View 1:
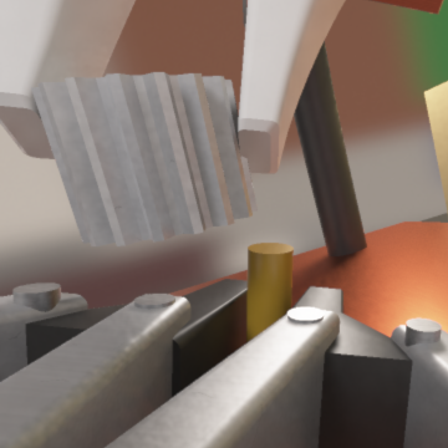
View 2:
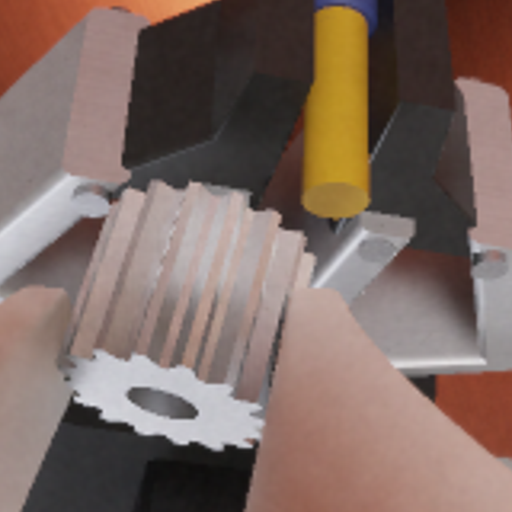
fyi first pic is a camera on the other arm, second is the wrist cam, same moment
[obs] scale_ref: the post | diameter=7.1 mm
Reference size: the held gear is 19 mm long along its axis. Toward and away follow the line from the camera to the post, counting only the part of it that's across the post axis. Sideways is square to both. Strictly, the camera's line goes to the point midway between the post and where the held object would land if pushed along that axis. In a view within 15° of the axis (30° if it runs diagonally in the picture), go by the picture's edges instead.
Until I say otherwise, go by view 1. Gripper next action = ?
Swing the held gear's rear end 12° right, pivoting on its leading end. Move the held gear 13 mm right. Then slide it straight on.
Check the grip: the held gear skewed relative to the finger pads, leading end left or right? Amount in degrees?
Right, 12°
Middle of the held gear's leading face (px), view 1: (177,222)
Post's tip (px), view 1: (270,247)
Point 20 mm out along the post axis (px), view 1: (273,119)
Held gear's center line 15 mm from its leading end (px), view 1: (149,115)
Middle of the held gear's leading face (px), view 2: (211,241)
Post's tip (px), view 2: (335,200)
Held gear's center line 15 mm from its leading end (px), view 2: (172,369)
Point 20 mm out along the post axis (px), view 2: (334,375)
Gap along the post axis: 4 mm
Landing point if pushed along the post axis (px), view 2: (213,208)
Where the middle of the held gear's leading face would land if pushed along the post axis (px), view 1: (178,249)
